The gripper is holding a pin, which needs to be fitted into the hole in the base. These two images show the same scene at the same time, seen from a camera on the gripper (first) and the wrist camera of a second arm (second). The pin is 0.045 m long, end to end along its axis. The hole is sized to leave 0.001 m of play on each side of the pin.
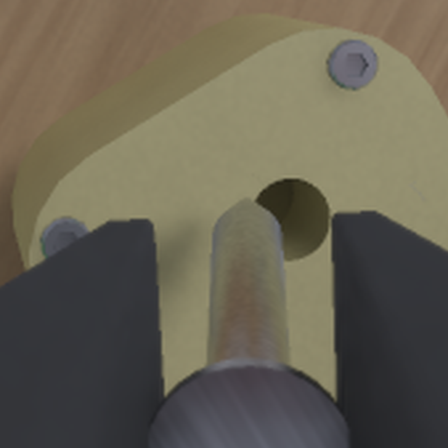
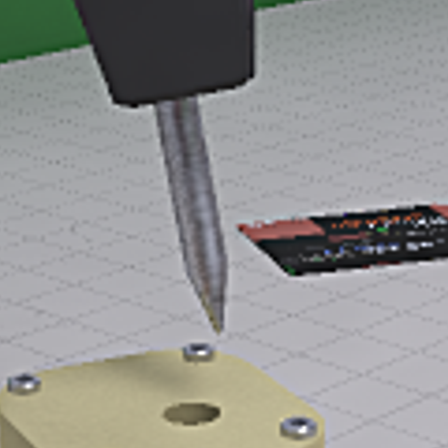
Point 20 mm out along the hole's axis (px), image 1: [345, 262]
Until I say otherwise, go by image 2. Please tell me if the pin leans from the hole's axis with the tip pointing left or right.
Right
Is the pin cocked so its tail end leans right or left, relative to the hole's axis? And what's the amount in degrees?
9° left
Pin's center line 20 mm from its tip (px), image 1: [247, 294]
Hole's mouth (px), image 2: [191, 413]
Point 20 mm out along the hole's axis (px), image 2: [186, 265]
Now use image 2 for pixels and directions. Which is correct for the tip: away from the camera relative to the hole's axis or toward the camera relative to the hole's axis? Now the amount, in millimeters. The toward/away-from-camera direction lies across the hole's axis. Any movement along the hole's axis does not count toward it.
5 mm away
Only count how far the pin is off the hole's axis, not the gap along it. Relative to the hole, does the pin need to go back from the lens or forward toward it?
Forward toward the lens, 5 mm.
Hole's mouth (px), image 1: [290, 219]
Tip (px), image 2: [219, 332]
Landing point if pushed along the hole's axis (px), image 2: [221, 397]
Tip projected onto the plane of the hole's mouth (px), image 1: [227, 186]
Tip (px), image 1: [246, 201]
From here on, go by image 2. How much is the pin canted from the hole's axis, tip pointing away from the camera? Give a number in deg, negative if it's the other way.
-12
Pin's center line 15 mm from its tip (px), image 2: [197, 218]
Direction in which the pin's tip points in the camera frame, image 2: [0.18, 0.95, 0.25]
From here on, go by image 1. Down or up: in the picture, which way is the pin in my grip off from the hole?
up
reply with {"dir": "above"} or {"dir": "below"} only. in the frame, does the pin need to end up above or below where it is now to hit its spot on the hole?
{"dir": "below"}
